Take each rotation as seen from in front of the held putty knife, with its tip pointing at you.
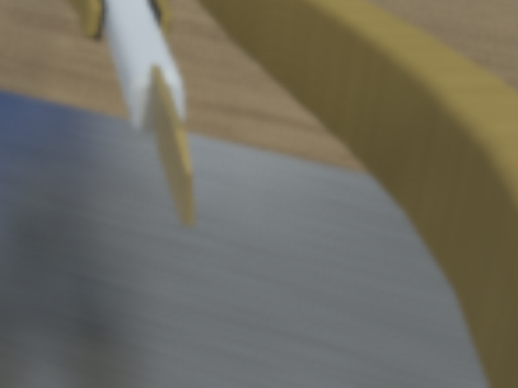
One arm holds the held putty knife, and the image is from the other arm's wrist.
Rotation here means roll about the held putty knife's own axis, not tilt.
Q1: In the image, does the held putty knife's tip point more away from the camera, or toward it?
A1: toward

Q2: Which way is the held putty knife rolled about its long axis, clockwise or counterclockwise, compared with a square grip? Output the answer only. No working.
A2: counterclockwise

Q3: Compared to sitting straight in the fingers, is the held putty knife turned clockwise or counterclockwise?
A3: counterclockwise
